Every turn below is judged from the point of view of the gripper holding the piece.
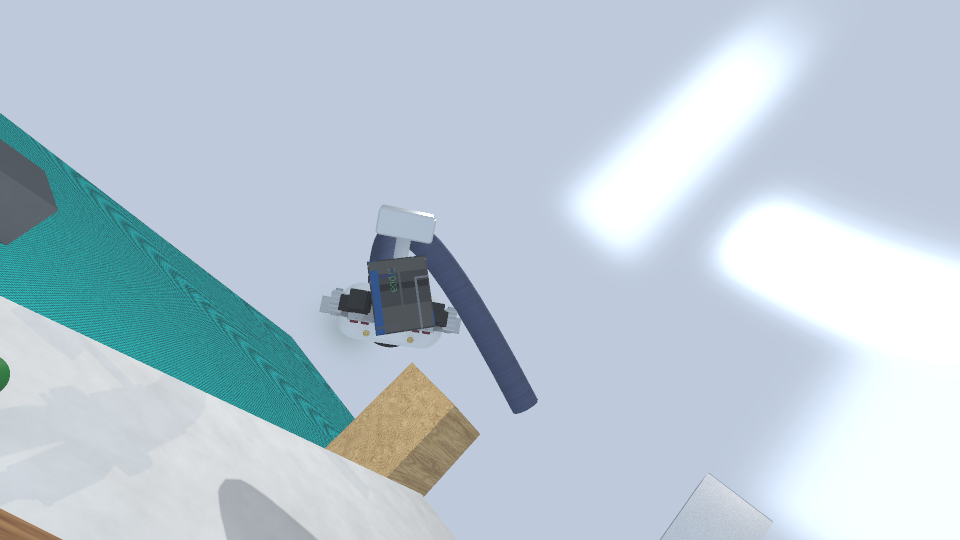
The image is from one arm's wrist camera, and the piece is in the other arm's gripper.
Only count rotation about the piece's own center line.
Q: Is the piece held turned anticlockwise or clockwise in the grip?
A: Clockwise
